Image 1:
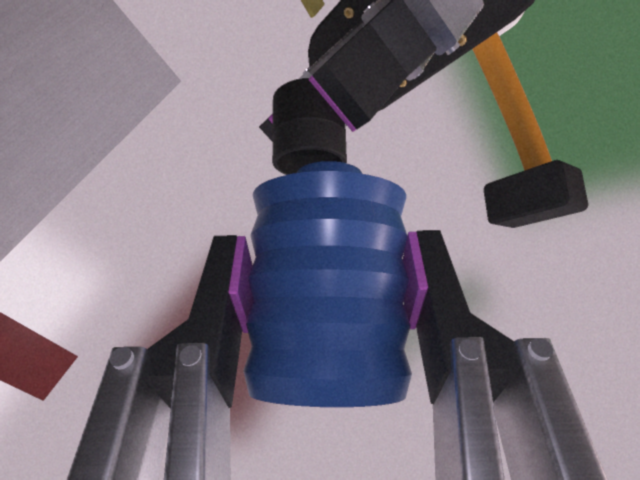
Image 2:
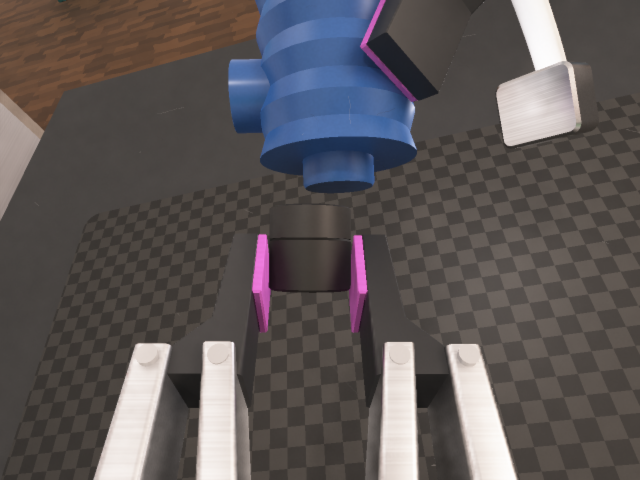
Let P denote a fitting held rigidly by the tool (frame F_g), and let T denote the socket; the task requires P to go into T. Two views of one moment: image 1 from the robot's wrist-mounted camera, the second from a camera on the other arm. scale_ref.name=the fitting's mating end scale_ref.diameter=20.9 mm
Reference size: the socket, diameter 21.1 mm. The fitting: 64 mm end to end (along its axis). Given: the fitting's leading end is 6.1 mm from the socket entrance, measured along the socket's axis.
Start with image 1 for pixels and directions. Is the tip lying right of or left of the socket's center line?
Right
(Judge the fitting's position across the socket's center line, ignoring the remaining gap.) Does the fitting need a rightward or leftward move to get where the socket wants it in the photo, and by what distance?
Leftward, 6.2 mm
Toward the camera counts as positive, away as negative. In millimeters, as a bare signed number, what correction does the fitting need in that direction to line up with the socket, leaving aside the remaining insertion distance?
-5.9
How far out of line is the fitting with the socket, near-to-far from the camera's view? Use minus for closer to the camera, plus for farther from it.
-5.9 mm
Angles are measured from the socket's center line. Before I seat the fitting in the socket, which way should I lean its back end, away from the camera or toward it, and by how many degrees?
Toward the camera, by 2 degrees.
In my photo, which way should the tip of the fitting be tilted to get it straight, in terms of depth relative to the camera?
Away from the camera
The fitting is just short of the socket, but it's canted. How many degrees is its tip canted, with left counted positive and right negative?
-2°
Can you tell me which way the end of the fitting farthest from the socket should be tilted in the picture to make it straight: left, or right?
Right
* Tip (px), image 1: (329, 174)
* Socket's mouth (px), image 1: (309, 164)
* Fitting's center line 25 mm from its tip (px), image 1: (328, 254)
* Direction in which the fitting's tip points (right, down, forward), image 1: [0.02, -0.98, 0.22]
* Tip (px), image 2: (339, 187)
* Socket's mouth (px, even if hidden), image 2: (310, 208)
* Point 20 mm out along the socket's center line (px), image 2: (311, 142)
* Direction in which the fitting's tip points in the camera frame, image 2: [0.04, 1.00, -0.06]
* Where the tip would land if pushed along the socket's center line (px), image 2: (338, 208)
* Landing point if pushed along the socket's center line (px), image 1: (328, 155)
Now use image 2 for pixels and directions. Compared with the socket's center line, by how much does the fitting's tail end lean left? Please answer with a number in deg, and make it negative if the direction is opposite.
3
